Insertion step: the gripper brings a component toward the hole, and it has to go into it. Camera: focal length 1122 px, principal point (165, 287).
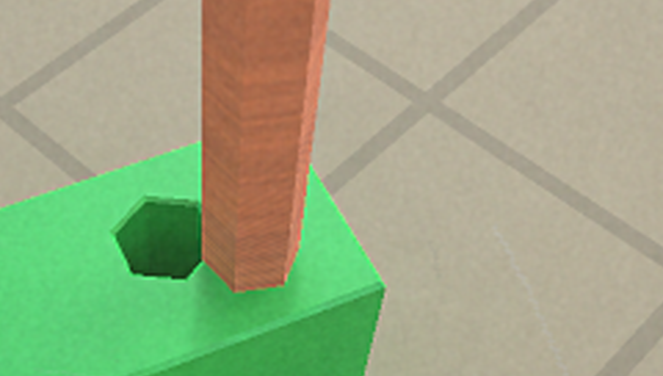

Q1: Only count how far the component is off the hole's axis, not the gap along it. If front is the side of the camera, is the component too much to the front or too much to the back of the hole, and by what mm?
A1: Too much to the front, 2.3 mm.

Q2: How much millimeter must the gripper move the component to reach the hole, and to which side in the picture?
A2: 9.6 mm to the left

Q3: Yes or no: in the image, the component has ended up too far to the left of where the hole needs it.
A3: No

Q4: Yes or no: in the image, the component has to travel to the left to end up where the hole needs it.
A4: Yes

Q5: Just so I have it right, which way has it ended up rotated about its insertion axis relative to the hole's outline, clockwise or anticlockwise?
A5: Anticlockwise
